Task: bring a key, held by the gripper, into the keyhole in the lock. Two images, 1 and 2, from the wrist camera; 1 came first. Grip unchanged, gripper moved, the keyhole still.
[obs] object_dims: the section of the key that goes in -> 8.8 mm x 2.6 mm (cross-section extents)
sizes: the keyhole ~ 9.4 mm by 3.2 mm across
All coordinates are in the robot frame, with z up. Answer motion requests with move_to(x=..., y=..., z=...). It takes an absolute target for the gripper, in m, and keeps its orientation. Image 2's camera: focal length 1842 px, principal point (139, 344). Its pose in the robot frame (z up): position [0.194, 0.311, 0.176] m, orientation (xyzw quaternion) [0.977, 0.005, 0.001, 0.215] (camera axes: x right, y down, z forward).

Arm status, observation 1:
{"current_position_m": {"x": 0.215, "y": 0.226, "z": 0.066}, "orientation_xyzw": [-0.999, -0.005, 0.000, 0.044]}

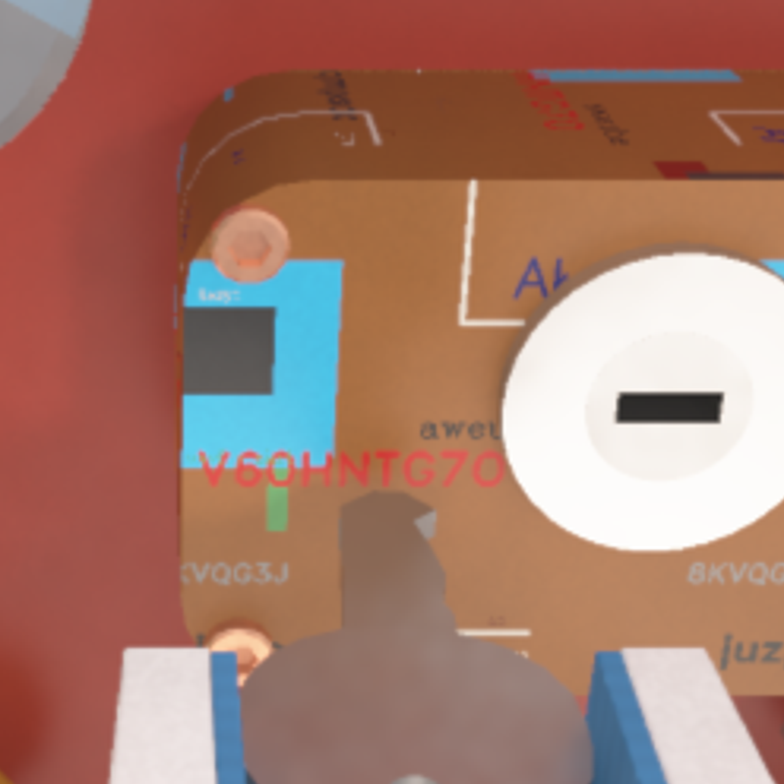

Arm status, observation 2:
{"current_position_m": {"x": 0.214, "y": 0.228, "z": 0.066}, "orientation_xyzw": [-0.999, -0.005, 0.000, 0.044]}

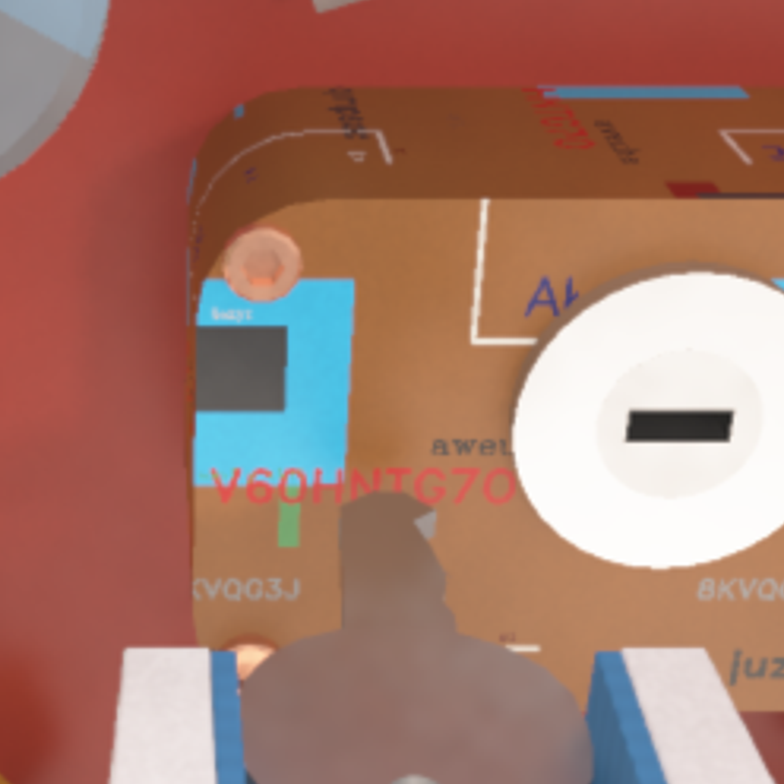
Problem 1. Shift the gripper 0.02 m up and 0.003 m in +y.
move_to(x=0.214, y=0.231, z=0.086)

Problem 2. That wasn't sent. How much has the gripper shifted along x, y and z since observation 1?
{"x": -0.001, "y": 0.002, "z": 0.000}
